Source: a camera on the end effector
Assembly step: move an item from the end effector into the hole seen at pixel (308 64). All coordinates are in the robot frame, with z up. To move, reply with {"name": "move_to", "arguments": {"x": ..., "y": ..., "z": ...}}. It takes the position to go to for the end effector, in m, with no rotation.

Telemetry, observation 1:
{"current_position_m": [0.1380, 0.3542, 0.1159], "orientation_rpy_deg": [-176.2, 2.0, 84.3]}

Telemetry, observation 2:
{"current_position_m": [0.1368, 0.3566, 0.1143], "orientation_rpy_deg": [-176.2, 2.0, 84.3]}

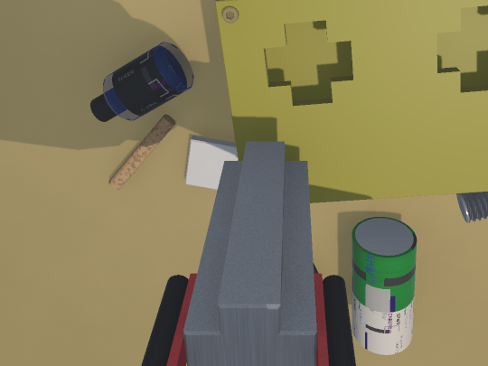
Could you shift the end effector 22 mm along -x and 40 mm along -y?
{"name": "move_to", "arguments": {"x": 0.1148, "y": 0.3166, "z": 0.1143}}

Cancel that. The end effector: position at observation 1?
[0.1380, 0.3542, 0.1159]
